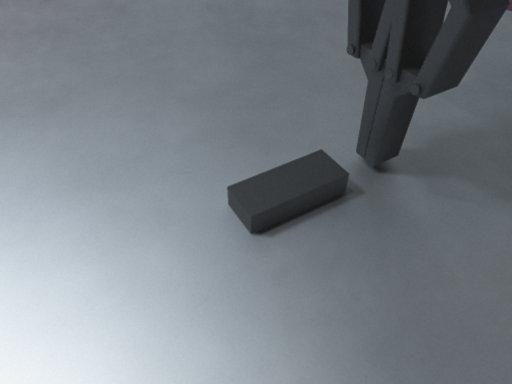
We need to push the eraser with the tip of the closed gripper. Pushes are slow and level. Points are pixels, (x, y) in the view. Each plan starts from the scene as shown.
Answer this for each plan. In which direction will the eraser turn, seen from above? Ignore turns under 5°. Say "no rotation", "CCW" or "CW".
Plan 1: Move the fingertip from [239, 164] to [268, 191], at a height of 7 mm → CCW
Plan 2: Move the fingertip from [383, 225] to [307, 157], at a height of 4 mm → CCW
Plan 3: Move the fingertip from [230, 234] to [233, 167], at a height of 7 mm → CW
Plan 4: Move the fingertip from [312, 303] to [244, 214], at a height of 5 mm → CW
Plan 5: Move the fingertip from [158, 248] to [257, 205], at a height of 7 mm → no rotation
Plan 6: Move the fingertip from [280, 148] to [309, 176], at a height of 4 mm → CW
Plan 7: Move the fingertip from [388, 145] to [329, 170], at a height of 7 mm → no rotation
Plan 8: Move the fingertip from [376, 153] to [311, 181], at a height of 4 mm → no rotation
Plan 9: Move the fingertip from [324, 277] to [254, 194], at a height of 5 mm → CW
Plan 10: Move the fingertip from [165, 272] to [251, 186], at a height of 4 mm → CW
